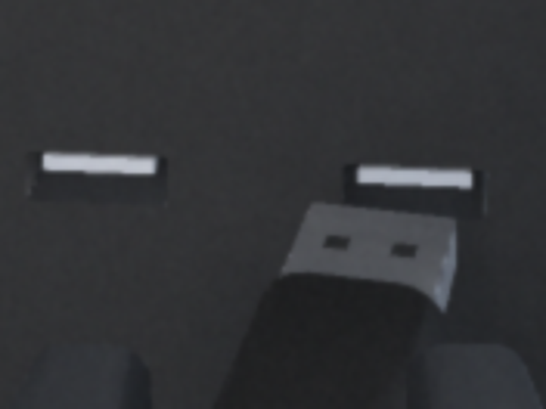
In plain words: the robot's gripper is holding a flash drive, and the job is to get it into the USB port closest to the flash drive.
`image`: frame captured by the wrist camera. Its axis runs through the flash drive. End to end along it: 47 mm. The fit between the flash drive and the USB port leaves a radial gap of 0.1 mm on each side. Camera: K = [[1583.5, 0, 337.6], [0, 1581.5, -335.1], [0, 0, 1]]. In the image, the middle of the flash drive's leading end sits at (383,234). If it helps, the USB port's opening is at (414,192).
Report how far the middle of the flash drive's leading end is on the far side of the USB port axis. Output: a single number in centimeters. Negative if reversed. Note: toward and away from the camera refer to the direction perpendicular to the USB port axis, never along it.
-0.01

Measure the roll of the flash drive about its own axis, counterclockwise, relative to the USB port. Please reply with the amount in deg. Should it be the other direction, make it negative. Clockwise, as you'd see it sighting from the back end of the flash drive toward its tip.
1

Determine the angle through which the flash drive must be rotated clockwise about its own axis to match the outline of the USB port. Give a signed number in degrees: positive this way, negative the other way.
1

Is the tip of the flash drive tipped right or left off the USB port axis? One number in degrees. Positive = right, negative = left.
9

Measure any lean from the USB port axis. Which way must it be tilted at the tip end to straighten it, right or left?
left

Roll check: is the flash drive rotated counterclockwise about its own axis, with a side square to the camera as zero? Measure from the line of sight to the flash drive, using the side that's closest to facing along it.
yes

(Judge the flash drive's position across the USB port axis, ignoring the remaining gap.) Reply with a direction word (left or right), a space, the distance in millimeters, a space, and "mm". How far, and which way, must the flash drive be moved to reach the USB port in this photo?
right 2.6 mm

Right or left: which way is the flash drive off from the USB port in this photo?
It's off to the left.

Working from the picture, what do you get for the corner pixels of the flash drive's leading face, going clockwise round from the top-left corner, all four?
(310,200), (457,216), (456,268), (310,250)

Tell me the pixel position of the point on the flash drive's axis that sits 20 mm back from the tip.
(331,387)

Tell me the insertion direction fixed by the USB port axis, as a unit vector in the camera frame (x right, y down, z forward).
[0.04, -0.23, 0.97]

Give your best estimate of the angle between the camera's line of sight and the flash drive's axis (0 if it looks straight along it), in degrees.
32°

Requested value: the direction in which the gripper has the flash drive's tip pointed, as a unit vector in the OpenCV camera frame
[0.20, -0.19, 0.96]

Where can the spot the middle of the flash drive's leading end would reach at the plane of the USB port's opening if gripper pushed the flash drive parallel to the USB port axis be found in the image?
(384,190)

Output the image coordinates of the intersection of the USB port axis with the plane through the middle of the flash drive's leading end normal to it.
(415,235)
